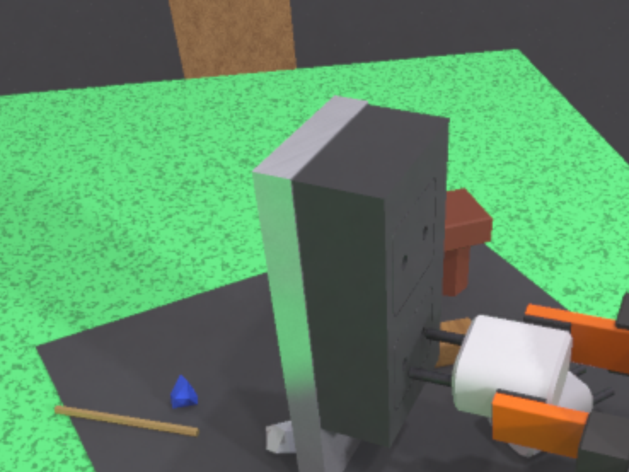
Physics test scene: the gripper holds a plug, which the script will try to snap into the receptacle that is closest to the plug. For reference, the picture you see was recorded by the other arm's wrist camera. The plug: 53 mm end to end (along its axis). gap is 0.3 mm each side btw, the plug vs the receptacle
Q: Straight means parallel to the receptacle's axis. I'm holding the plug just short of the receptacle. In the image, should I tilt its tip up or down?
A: Up

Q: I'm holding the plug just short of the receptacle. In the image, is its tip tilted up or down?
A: Down
